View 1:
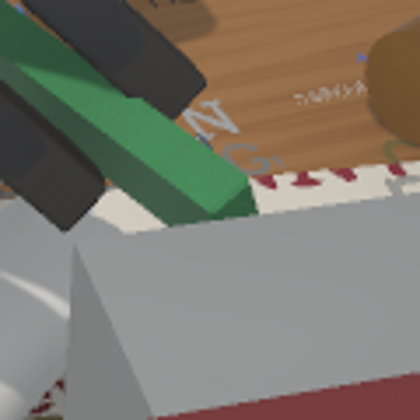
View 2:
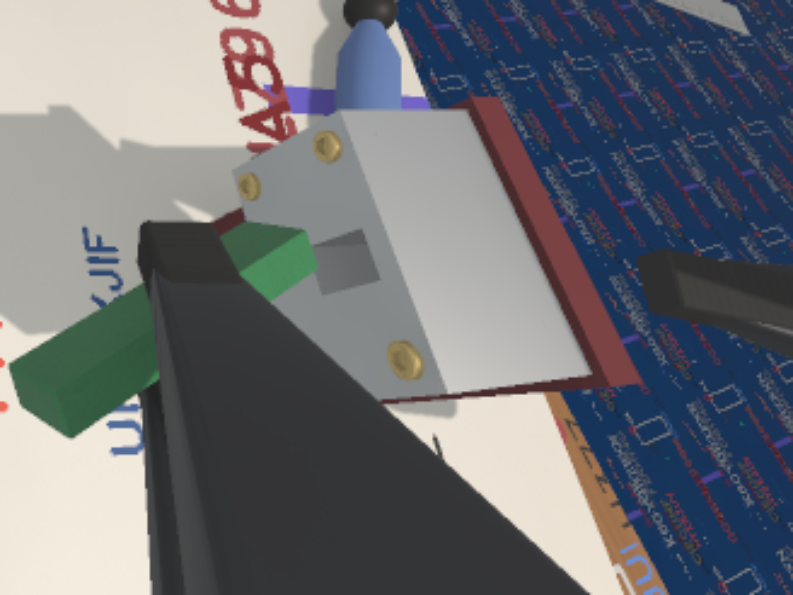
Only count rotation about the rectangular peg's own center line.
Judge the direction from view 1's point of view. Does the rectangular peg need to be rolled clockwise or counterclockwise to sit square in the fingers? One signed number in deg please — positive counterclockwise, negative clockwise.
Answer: 22.4
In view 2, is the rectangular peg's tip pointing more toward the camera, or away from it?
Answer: away
